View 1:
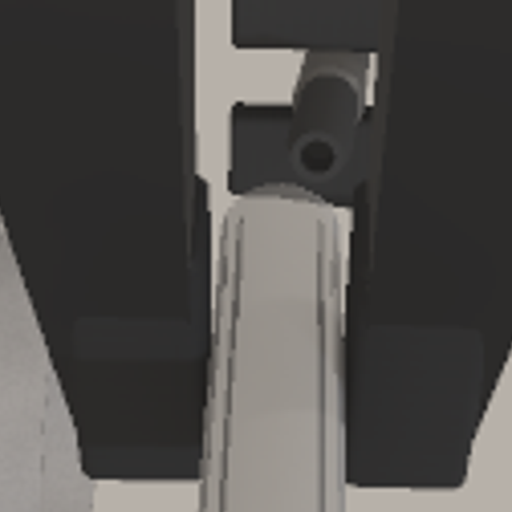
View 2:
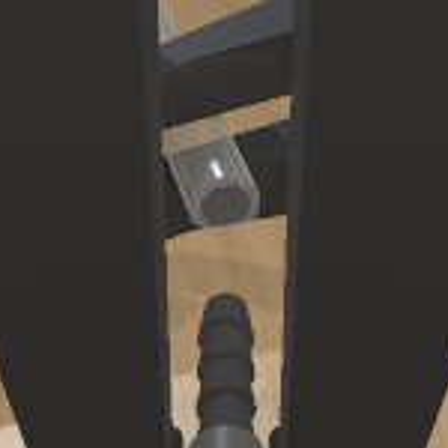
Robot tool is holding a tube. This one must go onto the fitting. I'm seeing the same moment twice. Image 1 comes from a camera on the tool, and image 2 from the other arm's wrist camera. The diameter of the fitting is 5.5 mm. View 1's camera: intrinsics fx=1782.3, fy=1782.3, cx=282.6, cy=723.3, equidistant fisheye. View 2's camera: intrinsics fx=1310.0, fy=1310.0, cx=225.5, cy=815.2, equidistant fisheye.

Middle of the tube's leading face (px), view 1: [280, 233]

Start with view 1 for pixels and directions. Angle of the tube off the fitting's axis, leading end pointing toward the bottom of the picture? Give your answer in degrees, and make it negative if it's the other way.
-14

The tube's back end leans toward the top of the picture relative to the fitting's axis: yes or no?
No
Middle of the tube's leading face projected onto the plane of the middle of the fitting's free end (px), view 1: [299, 156]

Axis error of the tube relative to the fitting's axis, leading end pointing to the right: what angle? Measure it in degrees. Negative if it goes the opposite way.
-3
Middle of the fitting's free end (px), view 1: [317, 157]
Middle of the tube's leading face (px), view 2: [225, 206]
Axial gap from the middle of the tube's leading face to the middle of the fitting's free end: 22.5 mm
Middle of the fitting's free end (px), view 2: [225, 310]
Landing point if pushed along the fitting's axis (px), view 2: [225, 322]
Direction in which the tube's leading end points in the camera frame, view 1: [0.01, -0.72, 0.70]
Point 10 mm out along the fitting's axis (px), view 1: [311, 188]
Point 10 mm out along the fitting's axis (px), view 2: [225, 255]
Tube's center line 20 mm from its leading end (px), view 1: [275, 400]
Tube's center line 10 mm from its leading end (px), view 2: [205, 161]
